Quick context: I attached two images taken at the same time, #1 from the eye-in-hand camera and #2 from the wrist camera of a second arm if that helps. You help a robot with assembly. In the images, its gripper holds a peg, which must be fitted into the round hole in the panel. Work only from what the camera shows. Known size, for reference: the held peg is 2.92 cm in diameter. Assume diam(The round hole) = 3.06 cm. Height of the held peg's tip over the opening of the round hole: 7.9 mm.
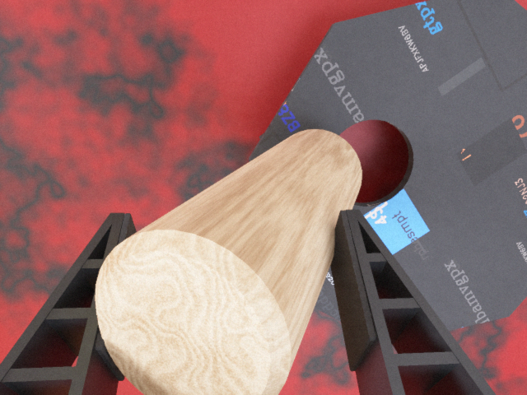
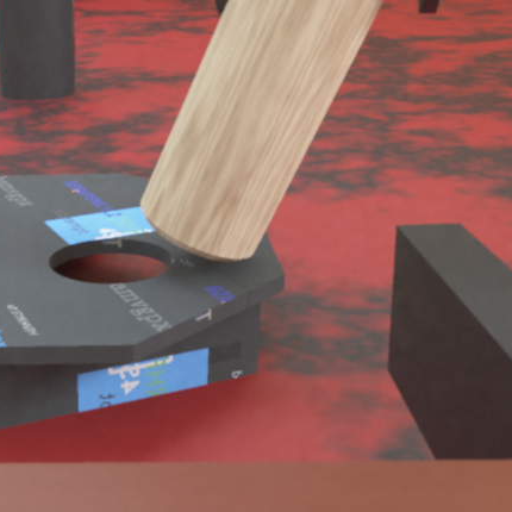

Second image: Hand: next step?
Tilt the peg's rear end 22° to the left and 3° away from the viewer, pivoting on its tip. Move the peg 20.0 mm to the left and 2.9 mm away from the viewer. Then guide it straight in.
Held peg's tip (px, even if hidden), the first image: (316, 173)
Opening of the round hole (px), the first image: (370, 164)
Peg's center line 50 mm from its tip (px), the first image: (268, 231)
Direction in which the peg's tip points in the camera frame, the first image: [0.32, -0.30, 0.90]
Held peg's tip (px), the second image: (194, 232)
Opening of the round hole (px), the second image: (110, 260)
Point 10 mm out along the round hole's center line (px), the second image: (110, 221)
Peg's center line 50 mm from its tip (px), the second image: (290, 30)
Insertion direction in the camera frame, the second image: [0.03, 0.91, 0.42]
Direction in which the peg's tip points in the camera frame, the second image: [-0.35, 0.81, 0.47]
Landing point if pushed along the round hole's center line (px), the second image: (193, 264)
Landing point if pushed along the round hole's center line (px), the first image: (312, 167)
